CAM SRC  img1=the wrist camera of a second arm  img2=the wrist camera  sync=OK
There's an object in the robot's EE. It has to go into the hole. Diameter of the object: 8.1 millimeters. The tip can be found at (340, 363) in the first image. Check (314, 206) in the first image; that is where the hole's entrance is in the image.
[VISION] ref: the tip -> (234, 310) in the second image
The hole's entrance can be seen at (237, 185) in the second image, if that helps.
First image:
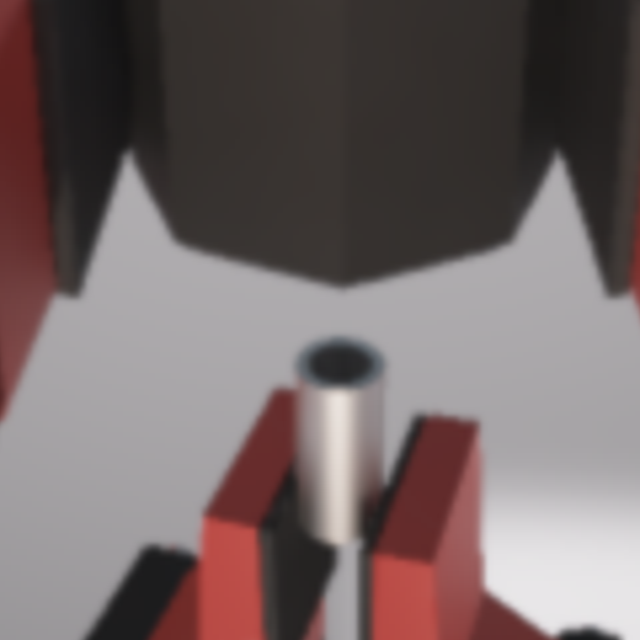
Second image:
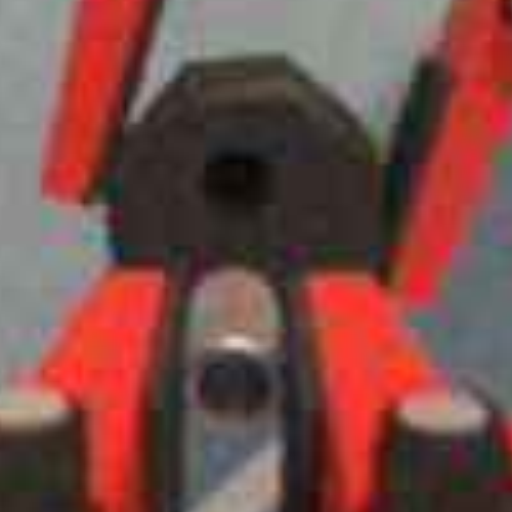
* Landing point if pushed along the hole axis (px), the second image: (235, 250)
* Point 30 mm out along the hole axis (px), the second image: (237, 258)
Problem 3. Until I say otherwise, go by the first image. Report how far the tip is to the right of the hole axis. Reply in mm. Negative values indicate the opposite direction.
+2
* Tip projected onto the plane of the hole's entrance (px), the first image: (339, 160)
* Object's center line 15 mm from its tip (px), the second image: (233, 366)
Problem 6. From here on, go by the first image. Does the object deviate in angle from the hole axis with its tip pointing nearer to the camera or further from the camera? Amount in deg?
0 degrees
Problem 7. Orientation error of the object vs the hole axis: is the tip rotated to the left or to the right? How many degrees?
0 degrees
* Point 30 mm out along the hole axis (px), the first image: (318, 480)
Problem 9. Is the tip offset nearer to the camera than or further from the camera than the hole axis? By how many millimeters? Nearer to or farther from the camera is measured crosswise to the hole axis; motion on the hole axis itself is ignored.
7 mm further
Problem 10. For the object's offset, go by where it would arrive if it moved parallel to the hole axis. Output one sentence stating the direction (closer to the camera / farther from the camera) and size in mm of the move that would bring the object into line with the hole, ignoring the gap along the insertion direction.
Move it 7 mm closer to the camera.
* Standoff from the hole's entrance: 22 mm
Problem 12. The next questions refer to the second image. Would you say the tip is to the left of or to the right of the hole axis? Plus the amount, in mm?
0 mm
